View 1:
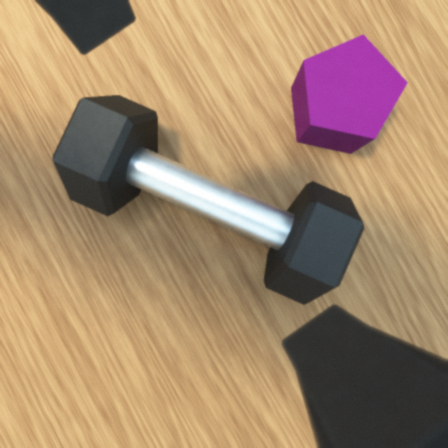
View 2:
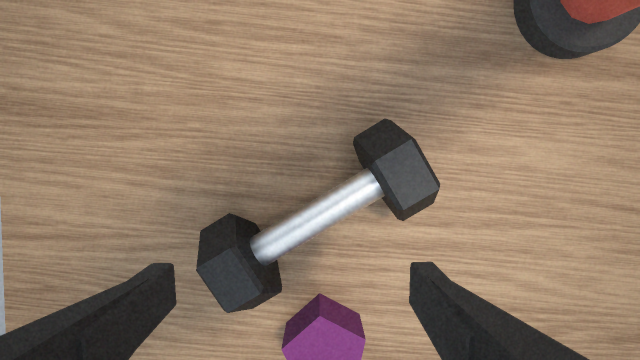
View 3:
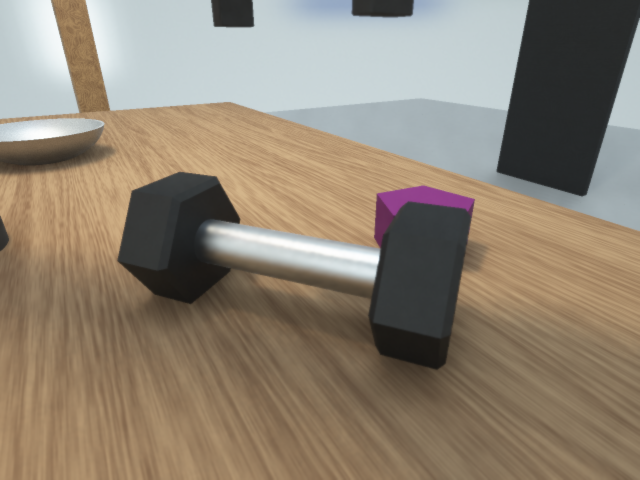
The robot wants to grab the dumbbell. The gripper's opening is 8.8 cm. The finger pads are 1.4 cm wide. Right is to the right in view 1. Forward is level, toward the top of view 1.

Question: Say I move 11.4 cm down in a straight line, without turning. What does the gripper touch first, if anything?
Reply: The dumbbell
